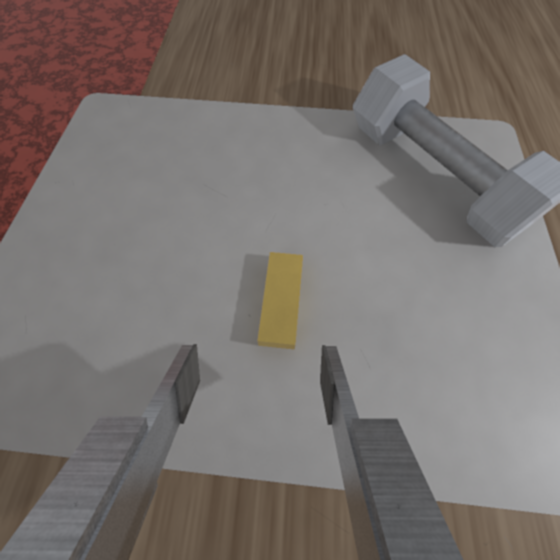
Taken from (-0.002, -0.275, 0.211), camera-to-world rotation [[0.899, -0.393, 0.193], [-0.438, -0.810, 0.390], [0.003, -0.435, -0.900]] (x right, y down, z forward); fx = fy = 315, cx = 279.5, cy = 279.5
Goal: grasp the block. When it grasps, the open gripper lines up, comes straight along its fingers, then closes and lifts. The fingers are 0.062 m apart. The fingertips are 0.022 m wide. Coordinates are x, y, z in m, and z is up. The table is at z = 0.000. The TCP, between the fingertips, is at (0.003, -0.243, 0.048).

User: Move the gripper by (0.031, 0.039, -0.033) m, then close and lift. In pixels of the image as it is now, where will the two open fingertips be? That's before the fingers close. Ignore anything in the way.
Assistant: (234, 298) and (327, 299)

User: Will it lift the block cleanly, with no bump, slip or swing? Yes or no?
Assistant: Yes
